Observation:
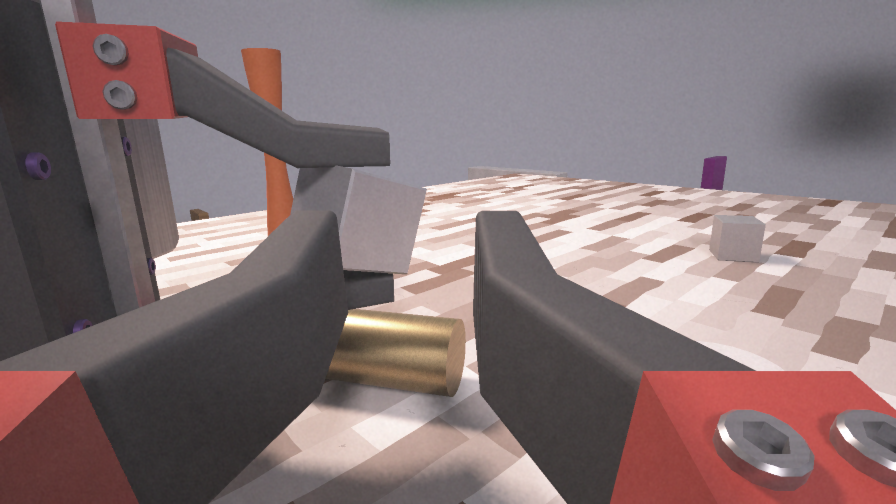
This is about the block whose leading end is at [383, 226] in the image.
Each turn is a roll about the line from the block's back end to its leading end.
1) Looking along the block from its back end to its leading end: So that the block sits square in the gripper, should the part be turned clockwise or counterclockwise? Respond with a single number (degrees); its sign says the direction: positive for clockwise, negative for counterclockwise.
18

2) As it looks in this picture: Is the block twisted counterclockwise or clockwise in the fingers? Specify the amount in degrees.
18° clockwise

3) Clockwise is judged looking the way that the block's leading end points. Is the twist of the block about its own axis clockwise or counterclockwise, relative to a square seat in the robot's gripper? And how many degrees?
18° counterclockwise

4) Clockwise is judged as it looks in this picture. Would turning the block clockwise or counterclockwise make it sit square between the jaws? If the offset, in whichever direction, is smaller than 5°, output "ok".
counterclockwise
